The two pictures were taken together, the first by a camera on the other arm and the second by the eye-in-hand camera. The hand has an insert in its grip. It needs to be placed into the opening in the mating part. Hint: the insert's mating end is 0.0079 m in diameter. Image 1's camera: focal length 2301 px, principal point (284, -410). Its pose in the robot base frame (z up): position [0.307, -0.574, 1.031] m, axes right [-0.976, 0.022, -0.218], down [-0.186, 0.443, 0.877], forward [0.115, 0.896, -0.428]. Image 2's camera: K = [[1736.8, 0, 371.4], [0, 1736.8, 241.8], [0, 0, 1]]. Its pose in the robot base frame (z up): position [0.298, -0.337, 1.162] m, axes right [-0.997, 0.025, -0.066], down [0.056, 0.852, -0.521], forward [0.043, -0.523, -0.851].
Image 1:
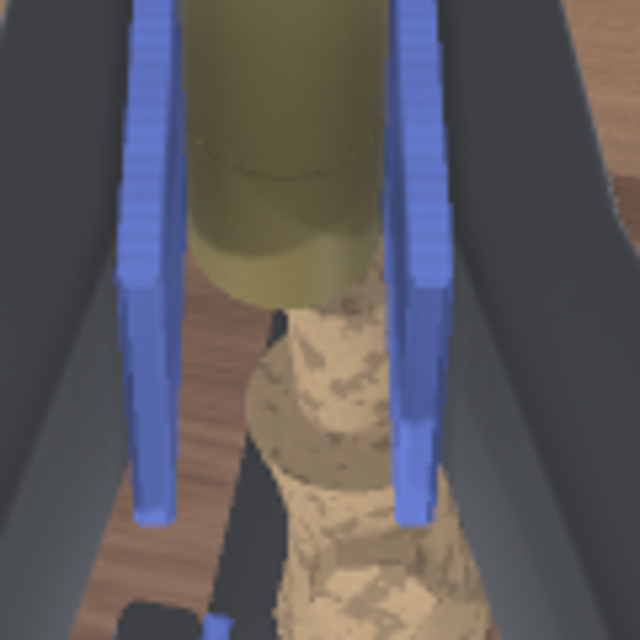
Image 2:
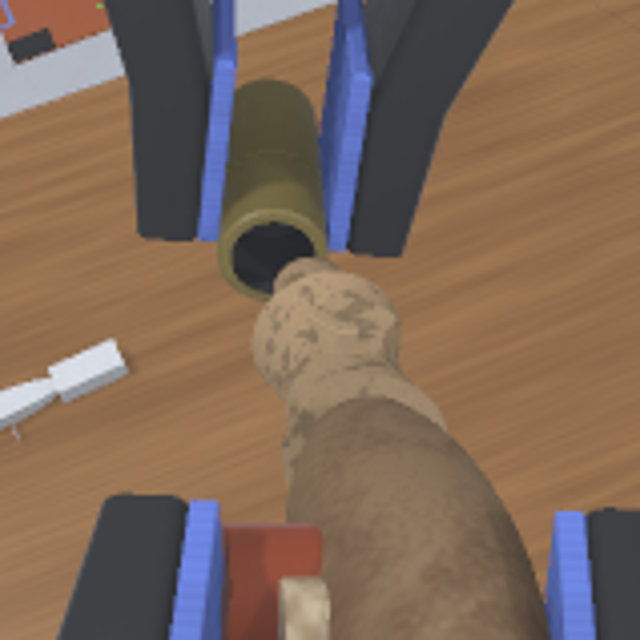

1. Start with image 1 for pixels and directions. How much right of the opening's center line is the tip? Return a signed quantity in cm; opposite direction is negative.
0.4

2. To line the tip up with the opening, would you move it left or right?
Left

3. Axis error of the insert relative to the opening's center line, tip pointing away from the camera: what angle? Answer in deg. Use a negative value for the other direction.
8

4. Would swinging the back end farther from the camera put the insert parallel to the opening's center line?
Yes
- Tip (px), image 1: (344, 270)
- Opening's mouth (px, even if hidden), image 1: (284, 231)
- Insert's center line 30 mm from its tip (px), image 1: (379, 587)
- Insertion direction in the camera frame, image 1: [0.00, -0.79, -0.61]
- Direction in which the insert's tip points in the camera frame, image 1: [-0.09, -0.87, -0.49]
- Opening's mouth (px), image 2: (273, 258)
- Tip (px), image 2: (309, 289)
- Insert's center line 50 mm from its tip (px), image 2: (405, 569)
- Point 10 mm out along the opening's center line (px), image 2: (275, 312)
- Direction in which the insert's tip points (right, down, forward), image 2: [-0.18, -0.41, 0.89]
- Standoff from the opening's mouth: 0.5 cm
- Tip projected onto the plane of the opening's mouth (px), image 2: (308, 265)
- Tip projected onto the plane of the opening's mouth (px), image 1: (345, 224)
